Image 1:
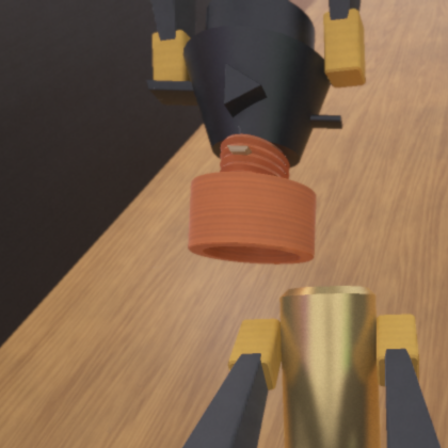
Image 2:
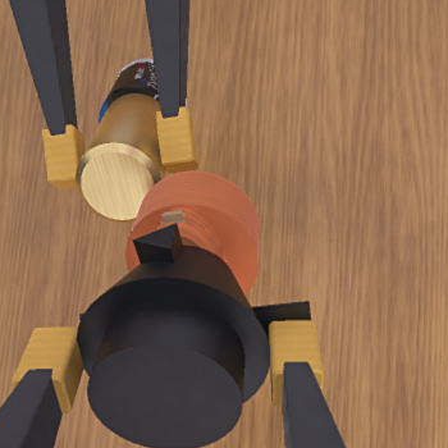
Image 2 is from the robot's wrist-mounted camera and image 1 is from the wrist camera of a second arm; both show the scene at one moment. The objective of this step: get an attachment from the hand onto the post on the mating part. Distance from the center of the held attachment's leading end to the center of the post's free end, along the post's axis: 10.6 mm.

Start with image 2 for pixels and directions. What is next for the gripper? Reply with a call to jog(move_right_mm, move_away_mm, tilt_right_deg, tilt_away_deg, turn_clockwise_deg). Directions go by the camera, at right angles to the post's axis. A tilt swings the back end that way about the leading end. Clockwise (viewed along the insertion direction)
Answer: jog(-23.5, -0.2, 2, -3, 0)
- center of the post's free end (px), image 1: (327, 289)
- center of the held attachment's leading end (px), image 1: (253, 255)
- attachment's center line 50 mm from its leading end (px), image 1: (260, 74)
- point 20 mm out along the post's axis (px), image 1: (325, 209)
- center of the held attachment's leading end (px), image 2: (199, 227)
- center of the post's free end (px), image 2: (118, 187)
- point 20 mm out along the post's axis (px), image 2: (105, 221)
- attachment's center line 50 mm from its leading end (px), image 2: (174, 353)
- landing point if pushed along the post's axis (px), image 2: (200, 209)
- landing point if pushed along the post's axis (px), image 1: (254, 294)

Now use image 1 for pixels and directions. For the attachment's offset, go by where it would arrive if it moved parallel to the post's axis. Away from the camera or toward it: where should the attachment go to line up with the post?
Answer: Toward it
